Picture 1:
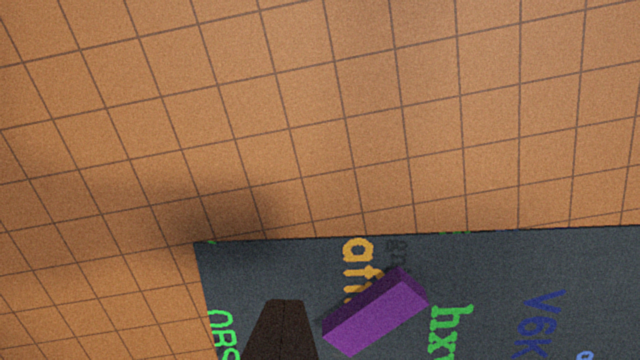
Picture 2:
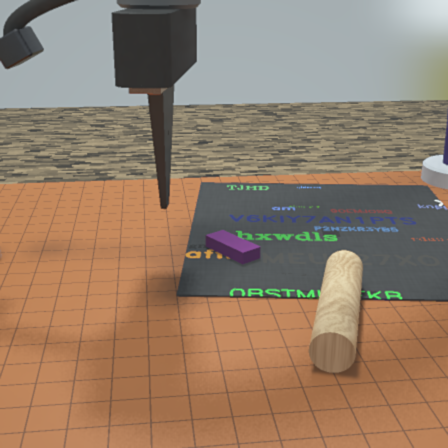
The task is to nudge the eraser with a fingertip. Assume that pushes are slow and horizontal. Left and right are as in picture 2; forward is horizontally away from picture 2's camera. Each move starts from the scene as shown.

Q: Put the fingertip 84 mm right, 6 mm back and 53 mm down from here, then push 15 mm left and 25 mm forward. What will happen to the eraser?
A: It slides along with almost no turn.

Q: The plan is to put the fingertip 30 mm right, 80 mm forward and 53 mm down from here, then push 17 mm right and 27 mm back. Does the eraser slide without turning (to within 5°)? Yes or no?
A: Yes

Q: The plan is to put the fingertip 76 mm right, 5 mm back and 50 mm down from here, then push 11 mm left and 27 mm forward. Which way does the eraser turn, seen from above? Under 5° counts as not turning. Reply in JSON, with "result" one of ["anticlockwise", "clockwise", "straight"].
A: {"result": "straight"}
